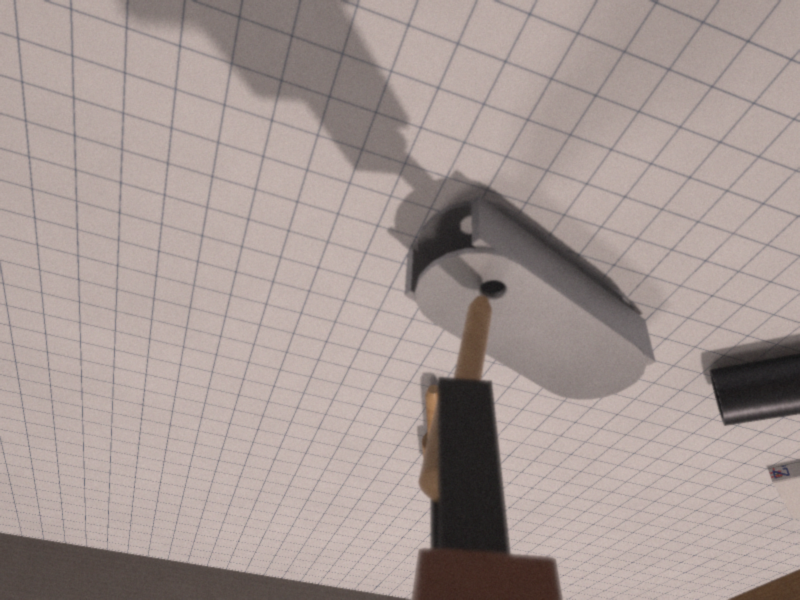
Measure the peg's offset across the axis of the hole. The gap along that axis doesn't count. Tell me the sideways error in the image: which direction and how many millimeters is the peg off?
Left, 3.6 mm
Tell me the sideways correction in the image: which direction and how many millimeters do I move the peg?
Right, 3.6 mm
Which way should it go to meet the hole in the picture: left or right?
Right
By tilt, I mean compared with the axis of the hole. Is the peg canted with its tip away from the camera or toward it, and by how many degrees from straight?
Tip away from the camera, 12°
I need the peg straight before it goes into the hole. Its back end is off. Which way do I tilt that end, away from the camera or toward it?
Away from the camera.
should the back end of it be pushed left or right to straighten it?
right
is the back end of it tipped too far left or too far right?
left
